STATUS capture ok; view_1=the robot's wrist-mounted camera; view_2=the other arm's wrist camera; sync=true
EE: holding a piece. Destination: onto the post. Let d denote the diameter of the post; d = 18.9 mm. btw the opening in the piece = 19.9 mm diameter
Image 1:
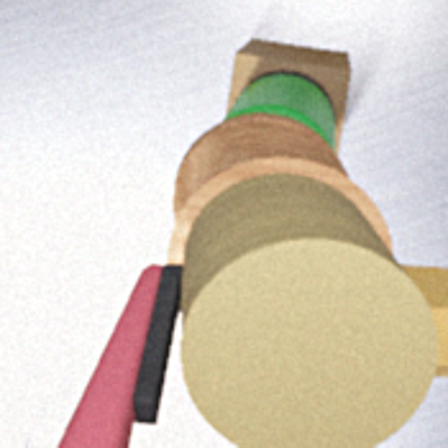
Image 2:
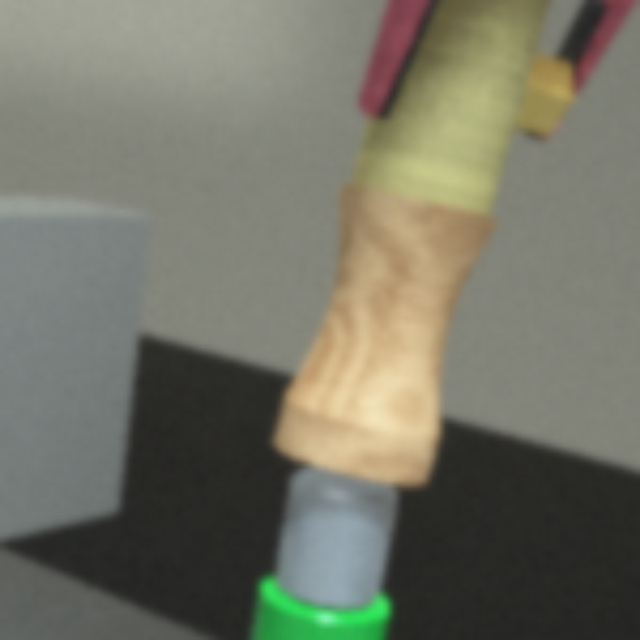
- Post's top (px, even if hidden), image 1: (261, 190)
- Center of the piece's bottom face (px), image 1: (260, 194)
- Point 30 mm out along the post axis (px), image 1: (248, 231)
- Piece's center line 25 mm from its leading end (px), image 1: (270, 228)
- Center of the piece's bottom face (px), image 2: (349, 461)
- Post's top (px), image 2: (346, 479)
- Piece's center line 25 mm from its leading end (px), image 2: (387, 320)
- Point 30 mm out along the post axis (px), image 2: (376, 309)
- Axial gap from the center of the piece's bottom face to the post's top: 3.3 mm
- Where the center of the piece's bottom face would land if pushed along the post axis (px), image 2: (346, 479)
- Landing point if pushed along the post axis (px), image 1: (261, 190)
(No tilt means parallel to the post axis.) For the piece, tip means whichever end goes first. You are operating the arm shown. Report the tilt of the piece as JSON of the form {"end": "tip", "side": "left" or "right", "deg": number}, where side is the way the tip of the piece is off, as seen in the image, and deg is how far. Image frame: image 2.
{"end": "tip", "side": "left", "deg": 5}
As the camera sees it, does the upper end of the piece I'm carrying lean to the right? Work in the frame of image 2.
Yes
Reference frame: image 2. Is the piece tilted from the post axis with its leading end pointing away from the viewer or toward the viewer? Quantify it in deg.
5° toward
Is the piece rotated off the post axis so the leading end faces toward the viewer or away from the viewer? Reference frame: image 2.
Toward
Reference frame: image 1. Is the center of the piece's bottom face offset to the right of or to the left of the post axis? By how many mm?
0.0 mm
